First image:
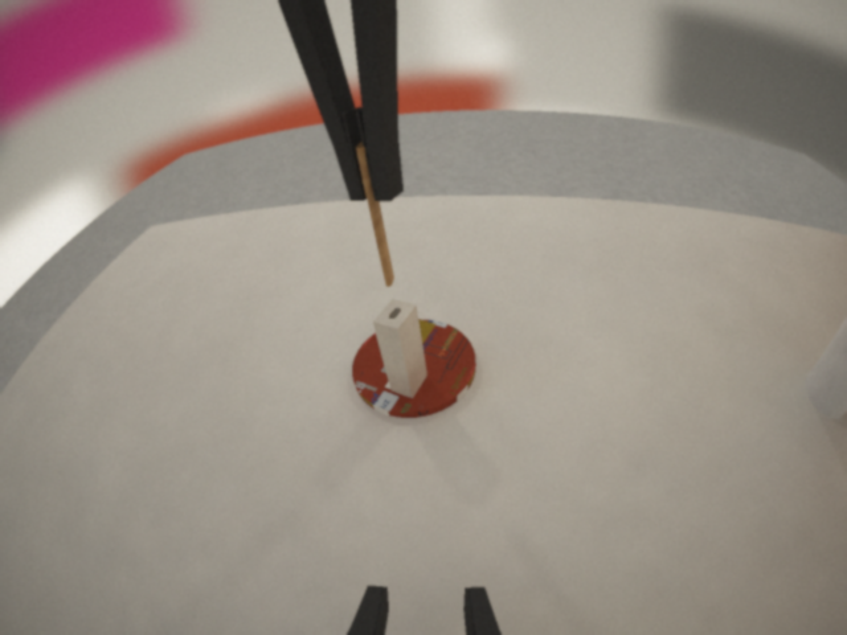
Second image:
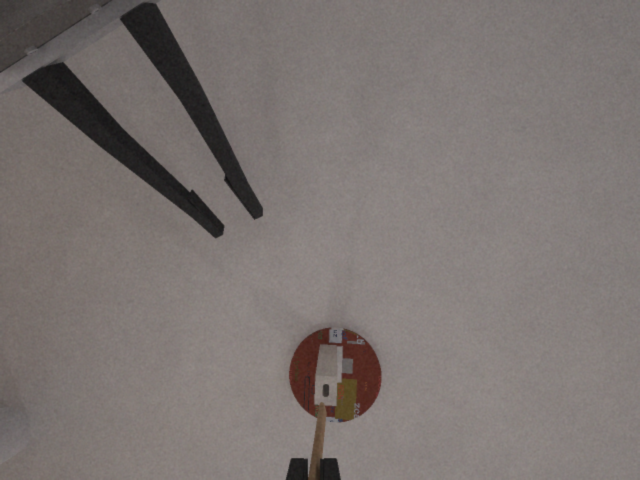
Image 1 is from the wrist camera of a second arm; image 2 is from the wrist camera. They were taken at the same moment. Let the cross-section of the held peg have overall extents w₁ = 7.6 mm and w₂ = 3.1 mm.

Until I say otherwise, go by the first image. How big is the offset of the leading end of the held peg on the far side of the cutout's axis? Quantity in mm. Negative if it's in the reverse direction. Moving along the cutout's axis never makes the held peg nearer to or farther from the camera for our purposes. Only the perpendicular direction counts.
-1
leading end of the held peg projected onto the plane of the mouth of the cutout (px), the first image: (396, 313)
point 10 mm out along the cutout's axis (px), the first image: (391, 297)
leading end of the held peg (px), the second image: (322, 408)
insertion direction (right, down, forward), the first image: [0.09, 0.74, 0.67]
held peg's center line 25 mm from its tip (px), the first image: (380, 236)
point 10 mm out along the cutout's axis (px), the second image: (325, 399)
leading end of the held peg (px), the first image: (390, 281)
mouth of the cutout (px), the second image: (325, 390)
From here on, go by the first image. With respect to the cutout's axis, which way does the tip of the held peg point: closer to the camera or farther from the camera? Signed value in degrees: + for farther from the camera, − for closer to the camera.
3.5
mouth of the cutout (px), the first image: (394, 313)
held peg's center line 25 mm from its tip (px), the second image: (319, 437)
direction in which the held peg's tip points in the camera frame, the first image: [0.09, 0.70, 0.71]
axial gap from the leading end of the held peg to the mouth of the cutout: 20 mm
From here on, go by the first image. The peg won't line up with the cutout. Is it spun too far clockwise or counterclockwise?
It's spun 16.5° too far counterclockwise.
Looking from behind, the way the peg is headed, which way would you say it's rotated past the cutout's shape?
Counterclockwise.
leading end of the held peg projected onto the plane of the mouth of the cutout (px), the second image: (324, 390)
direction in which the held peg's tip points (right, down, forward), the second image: [0.08, 0.07, 0.99]
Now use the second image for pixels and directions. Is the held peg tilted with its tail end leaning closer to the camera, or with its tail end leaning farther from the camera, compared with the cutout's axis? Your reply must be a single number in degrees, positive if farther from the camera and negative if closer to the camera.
-3.2
